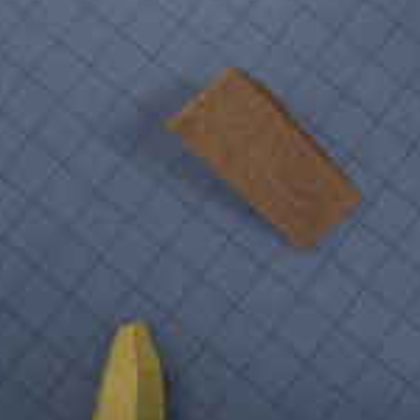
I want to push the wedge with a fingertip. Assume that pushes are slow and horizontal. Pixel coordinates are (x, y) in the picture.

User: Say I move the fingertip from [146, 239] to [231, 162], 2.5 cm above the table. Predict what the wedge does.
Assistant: It slides along with almost no turn.
